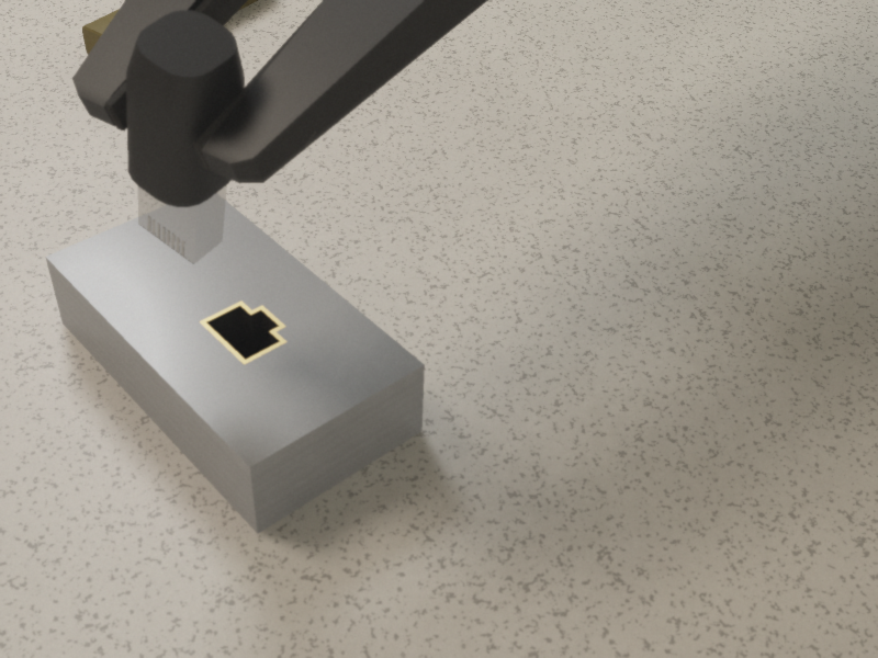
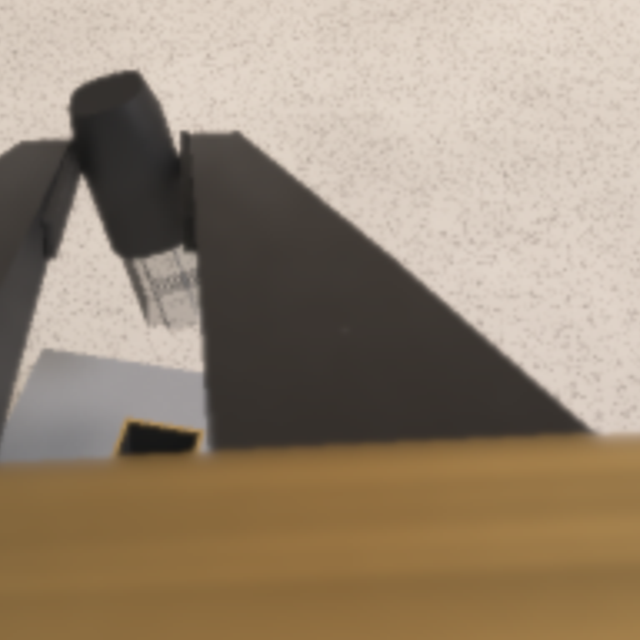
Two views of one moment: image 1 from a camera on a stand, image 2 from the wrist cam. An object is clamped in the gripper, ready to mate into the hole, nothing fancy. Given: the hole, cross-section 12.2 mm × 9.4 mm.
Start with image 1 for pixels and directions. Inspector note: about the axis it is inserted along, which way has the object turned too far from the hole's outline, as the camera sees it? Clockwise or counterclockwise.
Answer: counterclockwise
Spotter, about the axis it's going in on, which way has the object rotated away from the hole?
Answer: Counterclockwise
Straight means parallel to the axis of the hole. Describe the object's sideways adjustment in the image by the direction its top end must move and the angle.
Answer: Left, 7°
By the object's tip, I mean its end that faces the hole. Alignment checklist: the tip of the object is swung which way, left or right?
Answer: left
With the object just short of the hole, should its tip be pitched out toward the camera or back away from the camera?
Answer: Out toward the camera
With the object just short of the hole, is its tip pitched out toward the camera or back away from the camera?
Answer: Back away from the camera
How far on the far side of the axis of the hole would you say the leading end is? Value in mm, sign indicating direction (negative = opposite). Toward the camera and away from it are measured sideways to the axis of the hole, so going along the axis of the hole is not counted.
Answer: -0.6
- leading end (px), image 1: (180, 233)
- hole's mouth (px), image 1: (242, 332)
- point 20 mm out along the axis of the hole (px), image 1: (232, 241)
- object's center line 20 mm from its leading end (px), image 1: (183, 145)
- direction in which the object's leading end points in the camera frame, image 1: [-0.21, 0.57, 0.80]
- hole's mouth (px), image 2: (158, 445)
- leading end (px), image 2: (183, 306)
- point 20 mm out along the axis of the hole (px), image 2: (152, 351)
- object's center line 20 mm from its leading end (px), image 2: (145, 202)
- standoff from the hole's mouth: 23.2 mm
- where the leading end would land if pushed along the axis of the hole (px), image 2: (188, 413)
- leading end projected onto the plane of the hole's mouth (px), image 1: (196, 340)
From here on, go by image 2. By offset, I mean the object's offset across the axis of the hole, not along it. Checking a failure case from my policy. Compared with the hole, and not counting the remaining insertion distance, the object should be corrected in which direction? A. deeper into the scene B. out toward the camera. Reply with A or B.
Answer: B
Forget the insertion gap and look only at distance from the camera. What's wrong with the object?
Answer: Too far from the camera.
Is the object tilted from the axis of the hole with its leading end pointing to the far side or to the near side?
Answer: near side
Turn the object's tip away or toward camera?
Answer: away
